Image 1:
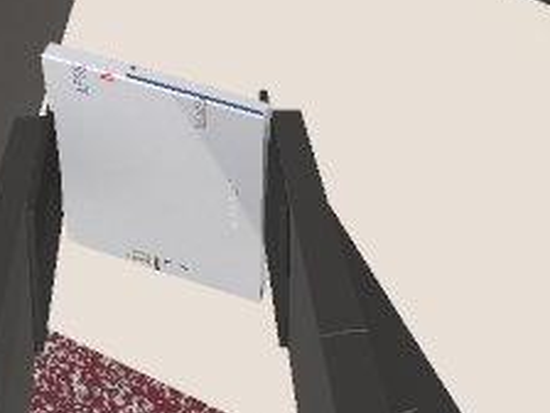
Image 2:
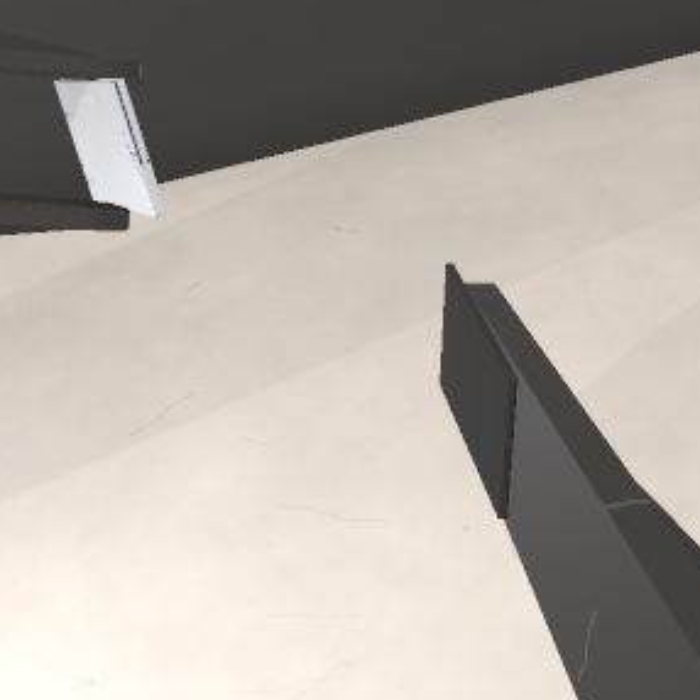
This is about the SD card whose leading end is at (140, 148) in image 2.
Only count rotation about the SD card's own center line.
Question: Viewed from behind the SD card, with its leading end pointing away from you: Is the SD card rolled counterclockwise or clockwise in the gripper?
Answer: clockwise

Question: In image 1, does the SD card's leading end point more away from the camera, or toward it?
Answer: away

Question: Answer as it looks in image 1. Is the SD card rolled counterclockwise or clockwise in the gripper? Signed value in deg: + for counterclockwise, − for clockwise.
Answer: -23

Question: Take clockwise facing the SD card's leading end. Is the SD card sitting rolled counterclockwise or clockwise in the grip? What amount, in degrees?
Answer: counterclockwise, 23 degrees

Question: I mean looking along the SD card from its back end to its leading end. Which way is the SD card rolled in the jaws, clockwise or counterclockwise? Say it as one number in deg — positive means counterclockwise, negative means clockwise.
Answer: -23
